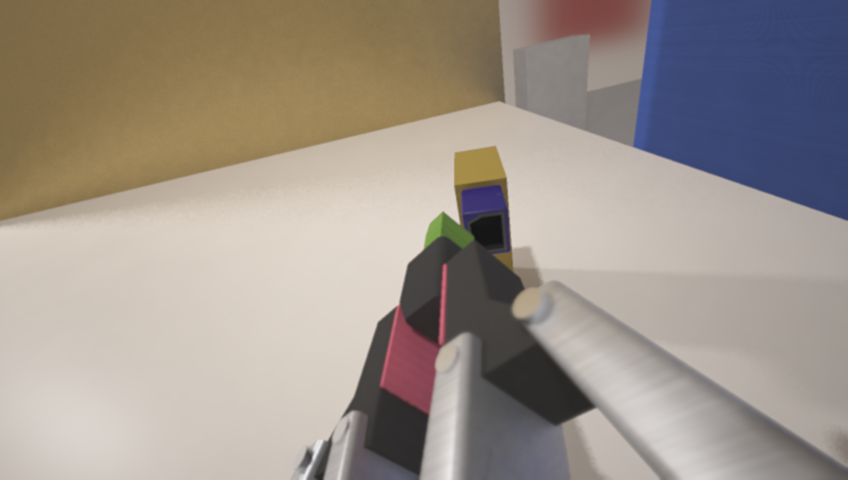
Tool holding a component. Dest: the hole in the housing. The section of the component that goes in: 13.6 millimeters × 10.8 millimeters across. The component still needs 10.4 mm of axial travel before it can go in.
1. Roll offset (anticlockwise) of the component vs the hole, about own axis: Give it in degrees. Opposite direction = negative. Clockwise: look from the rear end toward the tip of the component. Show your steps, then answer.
Across its tip, its midline runs from [431, 221] to [462, 245]
Matched to the hole, that would run from [443, 215] to [450, 250]
So it's rolled about 38° anticlockwise
Answer: 38

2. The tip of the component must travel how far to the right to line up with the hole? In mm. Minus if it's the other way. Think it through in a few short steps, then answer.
Tip at [447, 233], hole at [487, 233]
Gap along the axis ≈ 10.4 mm
Pushed straight in, it lands at [447, 218]
Its miss has a component of 38.1 px to the left
Scale that way ≈ 2.81 px/mm
Offset = 38.1 / 2.81 = 13.6 mm
Answer: 13.6

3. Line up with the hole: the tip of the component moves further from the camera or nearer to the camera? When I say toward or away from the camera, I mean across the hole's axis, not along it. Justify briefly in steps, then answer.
Tip at [447, 233], hole at [487, 233]
Gap along the axis ≈ 10.4 mm
Pushed straight in, it lands at [447, 218]
Its miss has a component of 17.7 px nearer to the camera
Scale that way ≈ 2.43 px/mm
Offset = 17.7 / 2.43 = 7.3 mm
Answer: Further

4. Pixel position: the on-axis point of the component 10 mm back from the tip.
[445, 251]

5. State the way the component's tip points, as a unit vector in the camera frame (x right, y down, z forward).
[0.10, -0.56, 0.82]

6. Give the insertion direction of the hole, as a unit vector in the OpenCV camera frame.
[0.08, -0.53, 0.85]

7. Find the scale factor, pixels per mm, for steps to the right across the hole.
2.8

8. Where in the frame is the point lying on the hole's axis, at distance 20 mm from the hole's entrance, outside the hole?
[491, 266]

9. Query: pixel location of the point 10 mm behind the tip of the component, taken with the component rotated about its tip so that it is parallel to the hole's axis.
[446, 250]

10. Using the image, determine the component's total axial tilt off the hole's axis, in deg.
3 degrees
